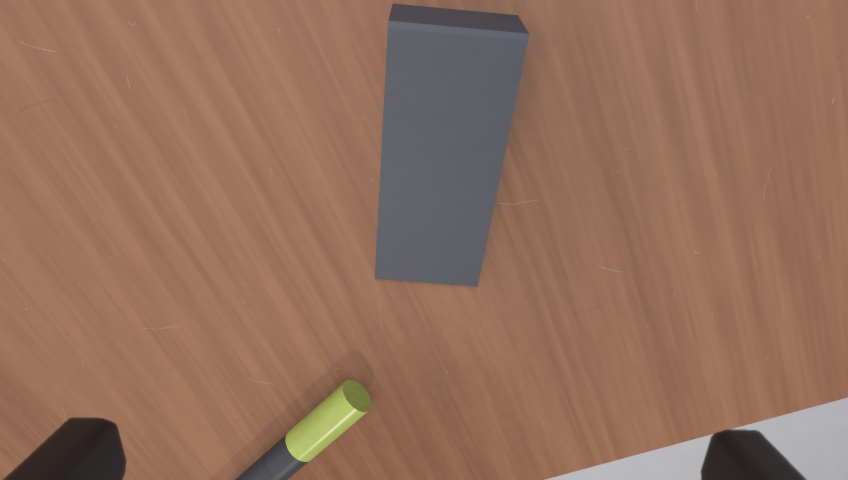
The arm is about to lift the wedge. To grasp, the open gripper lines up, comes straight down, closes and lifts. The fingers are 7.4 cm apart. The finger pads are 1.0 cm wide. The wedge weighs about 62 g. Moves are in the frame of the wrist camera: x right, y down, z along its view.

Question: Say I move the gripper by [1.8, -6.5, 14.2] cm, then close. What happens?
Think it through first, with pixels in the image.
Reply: Open fingertips: [364, 124] and [583, 129]
Their height above the table: 1.2 cm
Way in: clear.
The fingers overlap it by 1.0 cm from their tips.
Width at the pads: 4.0 cm
Once gripped, the pads press on it head-on.
Weight: about 62 g
Center of mass: [444, 130], 0.2 cm horizontally from the middle of where it's gripped
The pads can hold that.
Answer: It's held firmly, and lifts cleanly.
